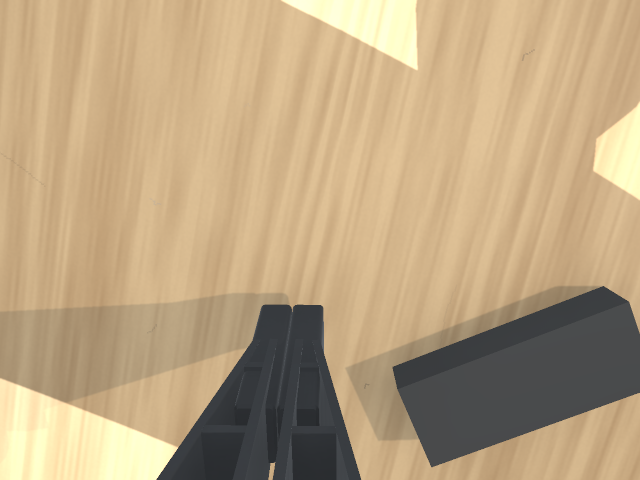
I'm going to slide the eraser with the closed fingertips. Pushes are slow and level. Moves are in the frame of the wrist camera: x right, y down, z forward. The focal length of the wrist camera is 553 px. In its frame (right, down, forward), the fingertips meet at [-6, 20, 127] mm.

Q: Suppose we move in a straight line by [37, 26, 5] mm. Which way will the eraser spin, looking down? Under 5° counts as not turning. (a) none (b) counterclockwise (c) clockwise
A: b

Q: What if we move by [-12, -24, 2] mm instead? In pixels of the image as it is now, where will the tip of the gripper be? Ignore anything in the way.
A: [242, 225]
